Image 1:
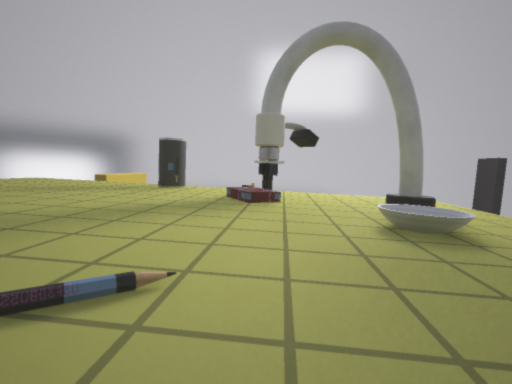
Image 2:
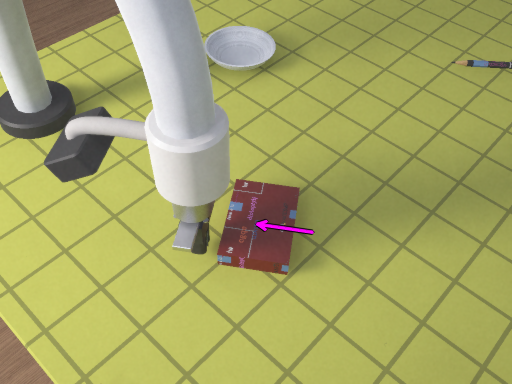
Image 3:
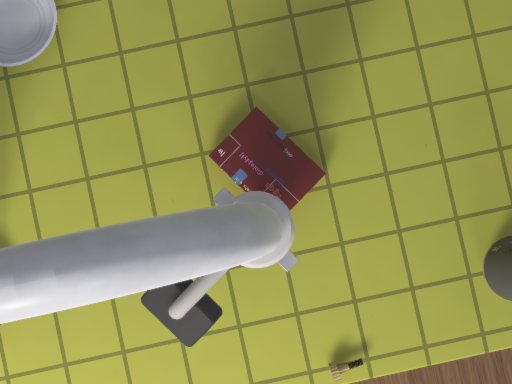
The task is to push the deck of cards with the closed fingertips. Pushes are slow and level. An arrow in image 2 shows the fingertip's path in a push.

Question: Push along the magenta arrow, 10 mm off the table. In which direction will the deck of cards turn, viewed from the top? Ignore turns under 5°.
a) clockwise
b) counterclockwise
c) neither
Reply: c
